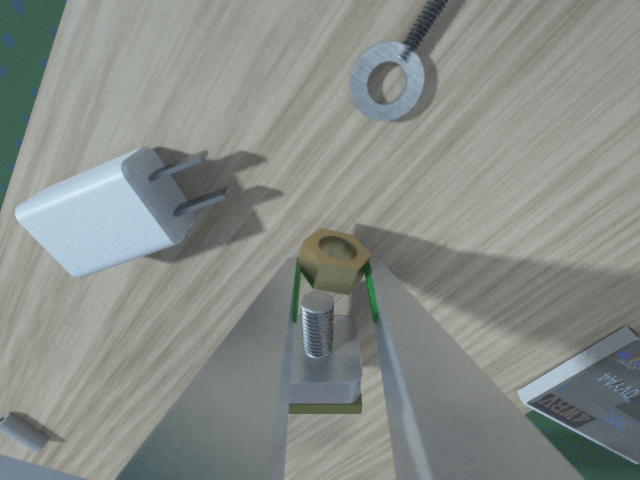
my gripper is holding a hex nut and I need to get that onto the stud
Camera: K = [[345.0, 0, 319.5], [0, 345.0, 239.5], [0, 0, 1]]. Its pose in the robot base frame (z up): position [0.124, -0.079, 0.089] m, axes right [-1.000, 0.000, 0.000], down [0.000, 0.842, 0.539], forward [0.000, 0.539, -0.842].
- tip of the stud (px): (317, 300)
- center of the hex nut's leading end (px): (329, 272)
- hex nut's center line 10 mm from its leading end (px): (337, 248)
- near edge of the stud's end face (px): (317, 312)
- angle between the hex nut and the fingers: 89°
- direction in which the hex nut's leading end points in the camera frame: [-0.25, 0.81, 0.54]
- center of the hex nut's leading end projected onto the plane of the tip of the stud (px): (328, 304)
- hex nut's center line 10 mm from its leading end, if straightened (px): (329, 247)
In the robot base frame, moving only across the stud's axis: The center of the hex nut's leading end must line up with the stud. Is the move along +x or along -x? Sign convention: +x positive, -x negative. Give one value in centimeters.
0.40
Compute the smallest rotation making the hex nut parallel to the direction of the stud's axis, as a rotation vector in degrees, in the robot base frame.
[1, 0, 14]
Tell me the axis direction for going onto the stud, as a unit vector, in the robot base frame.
[0.00, 1.00, 0.00]
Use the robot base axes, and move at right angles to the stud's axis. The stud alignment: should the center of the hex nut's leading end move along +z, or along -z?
-z
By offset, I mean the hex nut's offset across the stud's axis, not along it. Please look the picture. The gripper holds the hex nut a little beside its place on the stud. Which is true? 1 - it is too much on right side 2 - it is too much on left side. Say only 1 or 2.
1
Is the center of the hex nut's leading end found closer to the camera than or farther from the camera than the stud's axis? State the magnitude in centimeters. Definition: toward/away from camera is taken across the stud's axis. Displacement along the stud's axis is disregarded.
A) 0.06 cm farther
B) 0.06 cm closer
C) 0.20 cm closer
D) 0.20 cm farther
C
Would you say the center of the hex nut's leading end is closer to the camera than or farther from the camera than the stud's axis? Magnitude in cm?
0.20 cm closer
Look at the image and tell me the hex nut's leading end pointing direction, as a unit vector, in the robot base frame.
[0.25, 0.97, -0.02]
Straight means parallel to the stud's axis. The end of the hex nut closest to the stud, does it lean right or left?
It leans left.
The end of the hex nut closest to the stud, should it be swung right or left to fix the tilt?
It should be swung right.
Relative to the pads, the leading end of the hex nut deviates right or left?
left
